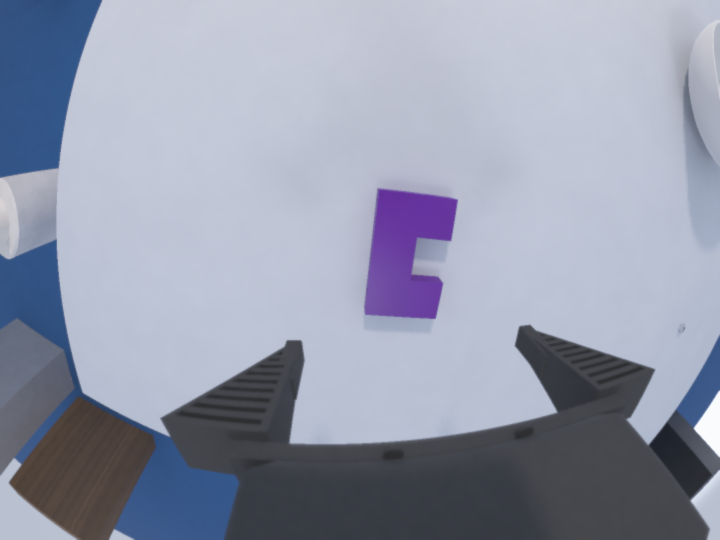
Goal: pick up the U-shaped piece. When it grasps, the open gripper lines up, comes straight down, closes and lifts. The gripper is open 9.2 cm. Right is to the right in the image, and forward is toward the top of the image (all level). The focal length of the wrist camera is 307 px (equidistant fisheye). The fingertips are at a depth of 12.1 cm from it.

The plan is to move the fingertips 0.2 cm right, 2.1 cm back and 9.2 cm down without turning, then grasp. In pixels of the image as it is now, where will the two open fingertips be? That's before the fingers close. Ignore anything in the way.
(326, 301) and (454, 296)

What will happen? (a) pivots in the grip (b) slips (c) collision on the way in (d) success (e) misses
d

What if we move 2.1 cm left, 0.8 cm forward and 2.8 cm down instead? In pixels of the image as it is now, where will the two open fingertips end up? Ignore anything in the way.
(266, 303) and (455, 295)

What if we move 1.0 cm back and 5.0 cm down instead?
(316, 315) and (474, 307)
